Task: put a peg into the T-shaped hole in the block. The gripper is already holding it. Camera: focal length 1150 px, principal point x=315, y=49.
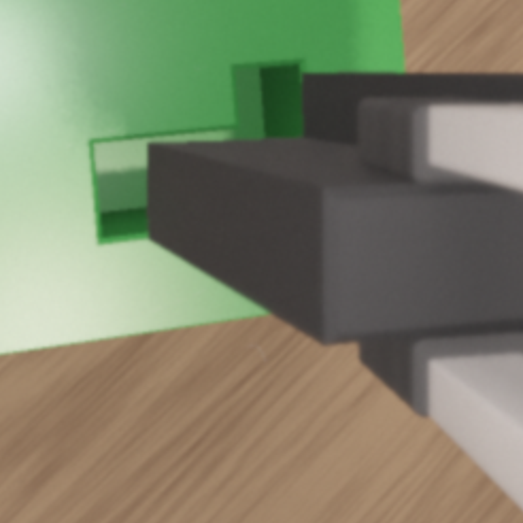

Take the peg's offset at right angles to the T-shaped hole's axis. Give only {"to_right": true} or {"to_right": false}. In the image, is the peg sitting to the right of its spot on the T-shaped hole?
{"to_right": true}
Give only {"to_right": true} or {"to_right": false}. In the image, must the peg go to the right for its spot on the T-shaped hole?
{"to_right": false}
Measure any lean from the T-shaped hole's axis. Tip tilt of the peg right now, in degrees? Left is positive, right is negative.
+5°
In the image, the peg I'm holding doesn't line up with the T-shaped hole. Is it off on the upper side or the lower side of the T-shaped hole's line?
upper
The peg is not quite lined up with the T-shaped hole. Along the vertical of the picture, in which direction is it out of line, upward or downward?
Upward
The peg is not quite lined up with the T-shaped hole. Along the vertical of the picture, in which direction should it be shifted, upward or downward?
Downward
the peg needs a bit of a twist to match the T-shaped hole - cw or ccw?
ccw
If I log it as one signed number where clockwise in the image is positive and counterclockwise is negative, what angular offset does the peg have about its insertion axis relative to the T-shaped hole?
5°
